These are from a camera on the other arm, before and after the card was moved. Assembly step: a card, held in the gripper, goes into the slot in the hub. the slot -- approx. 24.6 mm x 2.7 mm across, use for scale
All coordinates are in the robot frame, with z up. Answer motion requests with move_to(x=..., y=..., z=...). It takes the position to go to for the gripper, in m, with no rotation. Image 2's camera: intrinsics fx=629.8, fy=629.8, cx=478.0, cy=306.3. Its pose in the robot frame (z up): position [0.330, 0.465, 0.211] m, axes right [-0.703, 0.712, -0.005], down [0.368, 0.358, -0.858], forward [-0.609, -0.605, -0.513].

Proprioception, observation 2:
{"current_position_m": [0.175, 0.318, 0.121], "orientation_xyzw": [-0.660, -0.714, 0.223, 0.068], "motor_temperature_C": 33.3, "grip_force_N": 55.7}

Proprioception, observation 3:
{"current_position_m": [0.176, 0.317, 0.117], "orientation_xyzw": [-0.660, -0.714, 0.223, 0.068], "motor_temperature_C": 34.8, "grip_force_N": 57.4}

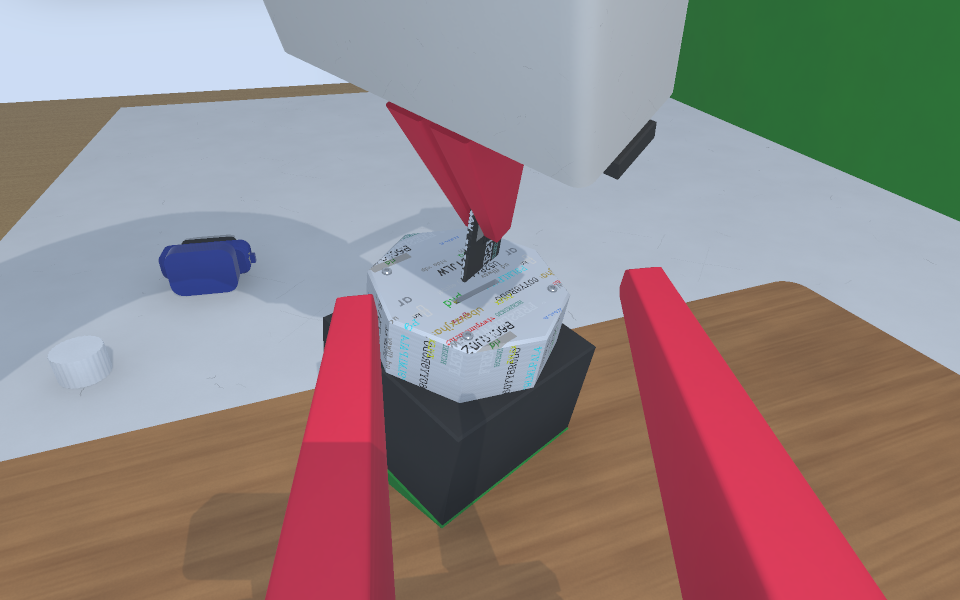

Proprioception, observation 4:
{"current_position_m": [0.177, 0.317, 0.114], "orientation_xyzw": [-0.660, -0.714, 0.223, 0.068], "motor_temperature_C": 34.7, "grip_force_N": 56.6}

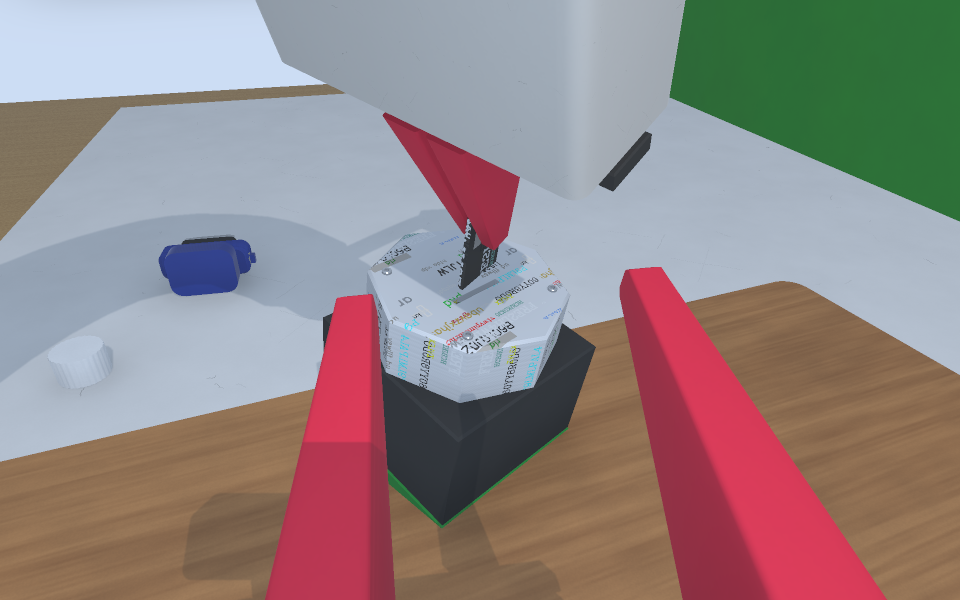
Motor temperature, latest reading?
34.7 C
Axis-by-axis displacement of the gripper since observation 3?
[0.001, 0.000, -0.003]
